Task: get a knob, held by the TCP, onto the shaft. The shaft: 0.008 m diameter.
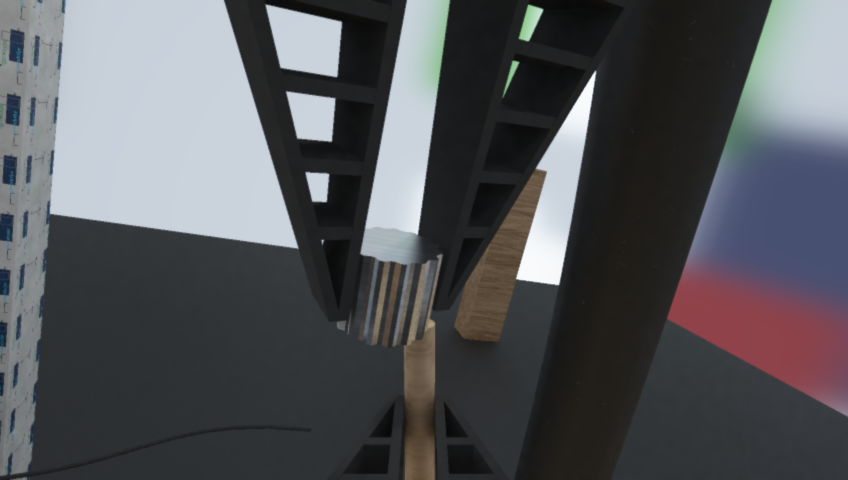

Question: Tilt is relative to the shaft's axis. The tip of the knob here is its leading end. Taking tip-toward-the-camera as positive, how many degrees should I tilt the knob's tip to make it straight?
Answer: 8.1 degrees

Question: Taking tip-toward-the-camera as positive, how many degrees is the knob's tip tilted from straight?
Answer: -8.1 degrees

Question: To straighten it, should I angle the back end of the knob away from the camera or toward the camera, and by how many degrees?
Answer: Away from the camera, 8.1 degrees

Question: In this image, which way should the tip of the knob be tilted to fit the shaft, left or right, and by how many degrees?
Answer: Right, 9.7 degrees

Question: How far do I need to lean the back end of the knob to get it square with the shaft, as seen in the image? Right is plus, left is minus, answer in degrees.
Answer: -9.7°

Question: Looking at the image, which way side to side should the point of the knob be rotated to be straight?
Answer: Right

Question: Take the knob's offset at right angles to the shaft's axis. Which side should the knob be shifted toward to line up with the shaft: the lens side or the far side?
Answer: the far side

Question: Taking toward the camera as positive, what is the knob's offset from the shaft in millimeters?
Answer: 20.0 mm

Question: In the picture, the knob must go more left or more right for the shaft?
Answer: More right

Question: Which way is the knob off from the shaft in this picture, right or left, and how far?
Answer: Left, 8.8 mm

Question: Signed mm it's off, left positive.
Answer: 8.8 mm
